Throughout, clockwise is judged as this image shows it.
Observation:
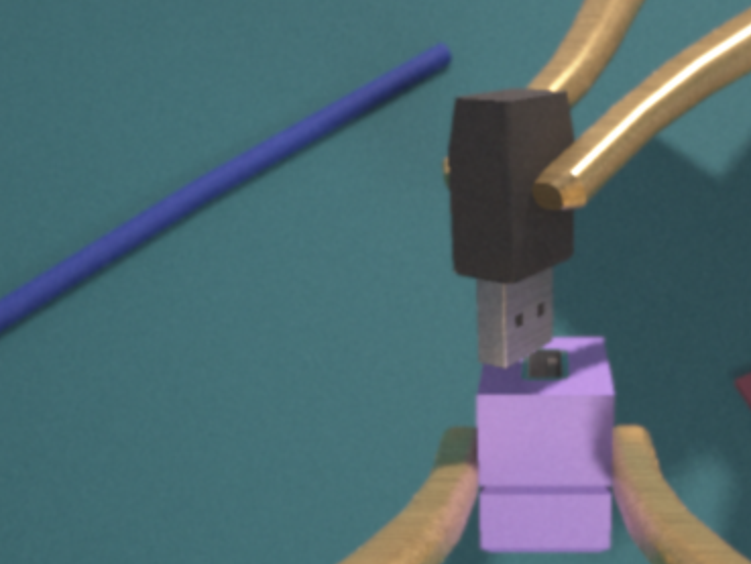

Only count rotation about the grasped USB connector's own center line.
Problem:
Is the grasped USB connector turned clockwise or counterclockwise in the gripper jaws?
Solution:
counterclockwise
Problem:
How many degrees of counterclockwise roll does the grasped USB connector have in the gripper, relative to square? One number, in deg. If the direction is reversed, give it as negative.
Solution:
7.3
